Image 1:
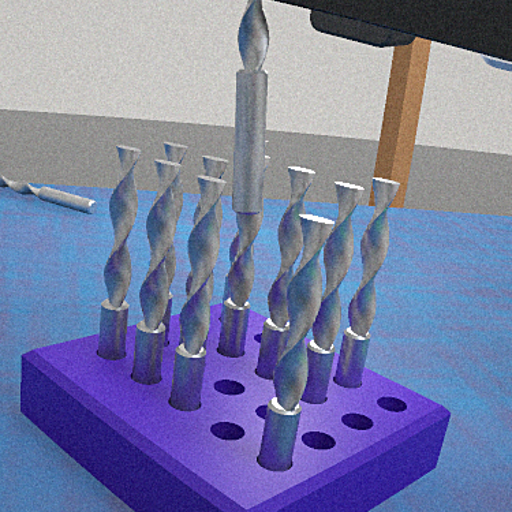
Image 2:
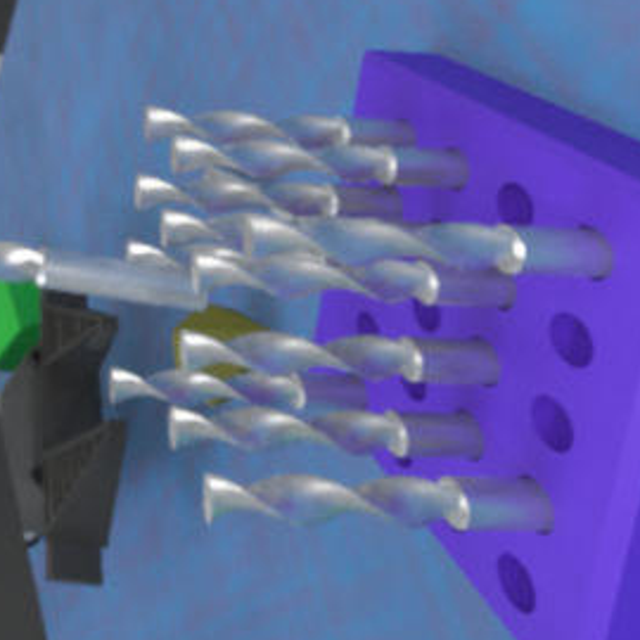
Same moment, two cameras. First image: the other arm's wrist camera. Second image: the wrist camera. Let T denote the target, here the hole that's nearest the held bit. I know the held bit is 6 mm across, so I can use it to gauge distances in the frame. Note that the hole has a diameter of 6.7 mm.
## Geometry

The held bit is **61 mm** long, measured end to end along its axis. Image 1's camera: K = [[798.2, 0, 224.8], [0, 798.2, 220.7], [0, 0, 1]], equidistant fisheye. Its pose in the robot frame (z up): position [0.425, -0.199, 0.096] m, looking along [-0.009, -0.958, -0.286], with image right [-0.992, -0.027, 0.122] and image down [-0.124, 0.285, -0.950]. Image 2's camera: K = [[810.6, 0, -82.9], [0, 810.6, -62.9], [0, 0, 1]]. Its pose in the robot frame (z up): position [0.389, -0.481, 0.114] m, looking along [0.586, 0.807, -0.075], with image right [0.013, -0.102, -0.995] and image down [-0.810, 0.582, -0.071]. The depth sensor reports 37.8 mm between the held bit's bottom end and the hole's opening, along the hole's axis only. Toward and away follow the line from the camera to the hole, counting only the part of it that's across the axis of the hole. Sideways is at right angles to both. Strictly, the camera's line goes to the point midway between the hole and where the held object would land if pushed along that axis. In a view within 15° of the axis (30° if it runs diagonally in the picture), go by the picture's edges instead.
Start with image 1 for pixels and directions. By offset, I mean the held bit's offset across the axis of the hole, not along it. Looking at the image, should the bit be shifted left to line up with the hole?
No
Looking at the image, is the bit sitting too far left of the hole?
Yes
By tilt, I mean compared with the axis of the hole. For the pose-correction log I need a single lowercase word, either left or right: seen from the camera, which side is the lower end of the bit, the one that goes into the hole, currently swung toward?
right
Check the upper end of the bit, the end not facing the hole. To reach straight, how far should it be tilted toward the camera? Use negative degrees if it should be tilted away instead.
3°
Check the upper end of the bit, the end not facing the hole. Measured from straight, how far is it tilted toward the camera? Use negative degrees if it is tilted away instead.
-3°
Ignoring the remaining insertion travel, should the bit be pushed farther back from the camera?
No.
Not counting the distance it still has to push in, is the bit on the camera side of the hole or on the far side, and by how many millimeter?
On the far side, 1.2 mm.
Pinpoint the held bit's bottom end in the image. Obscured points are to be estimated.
(247, 212)
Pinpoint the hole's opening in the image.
(229, 387)
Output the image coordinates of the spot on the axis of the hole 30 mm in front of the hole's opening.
(248, 252)
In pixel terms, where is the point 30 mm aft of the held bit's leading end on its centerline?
(252, 56)
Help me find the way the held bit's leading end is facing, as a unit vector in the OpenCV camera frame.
[-0.03, 0.97, 0.24]
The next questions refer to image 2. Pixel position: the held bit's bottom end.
(204, 291)
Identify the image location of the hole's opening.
(426, 310)
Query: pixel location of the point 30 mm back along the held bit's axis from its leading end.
(21, 264)
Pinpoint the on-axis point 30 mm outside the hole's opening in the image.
(249, 303)
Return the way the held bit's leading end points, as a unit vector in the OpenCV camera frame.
[0.98, 0.17, 0.06]
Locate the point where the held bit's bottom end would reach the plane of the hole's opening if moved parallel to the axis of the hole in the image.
(427, 300)
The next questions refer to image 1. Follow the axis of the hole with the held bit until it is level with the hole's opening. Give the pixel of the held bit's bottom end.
(223, 383)
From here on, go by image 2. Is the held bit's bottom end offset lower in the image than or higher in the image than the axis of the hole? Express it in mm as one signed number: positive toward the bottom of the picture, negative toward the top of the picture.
-1.5
